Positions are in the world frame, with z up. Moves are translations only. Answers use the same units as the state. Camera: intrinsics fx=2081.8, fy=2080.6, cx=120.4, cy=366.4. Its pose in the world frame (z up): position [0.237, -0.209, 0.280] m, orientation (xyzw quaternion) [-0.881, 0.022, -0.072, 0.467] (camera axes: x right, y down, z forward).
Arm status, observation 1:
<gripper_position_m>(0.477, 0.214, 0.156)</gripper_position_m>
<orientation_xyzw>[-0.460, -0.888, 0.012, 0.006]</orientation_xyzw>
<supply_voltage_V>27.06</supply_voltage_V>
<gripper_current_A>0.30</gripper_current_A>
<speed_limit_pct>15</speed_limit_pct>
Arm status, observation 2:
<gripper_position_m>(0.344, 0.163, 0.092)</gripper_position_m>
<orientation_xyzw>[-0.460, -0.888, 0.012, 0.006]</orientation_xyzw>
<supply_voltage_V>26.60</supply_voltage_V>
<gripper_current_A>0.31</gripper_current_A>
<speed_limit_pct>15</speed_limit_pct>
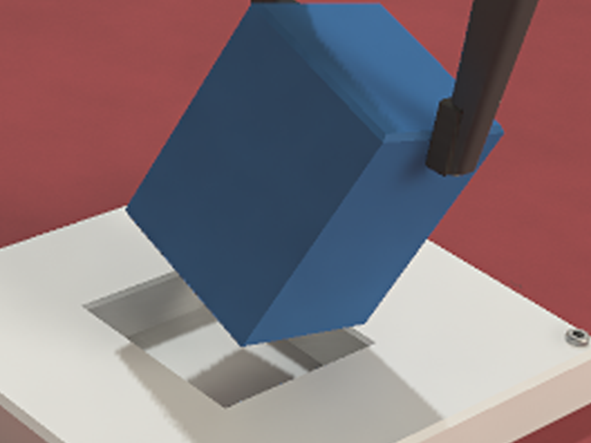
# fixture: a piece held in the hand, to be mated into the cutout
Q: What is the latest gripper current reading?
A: 0.31 A
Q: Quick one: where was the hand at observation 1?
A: (0.477, 0.214, 0.156)
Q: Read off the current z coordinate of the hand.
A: 0.092 m
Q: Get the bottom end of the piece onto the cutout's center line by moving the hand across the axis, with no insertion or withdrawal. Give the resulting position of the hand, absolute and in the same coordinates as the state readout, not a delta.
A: (0.342, 0.162, 0.092)
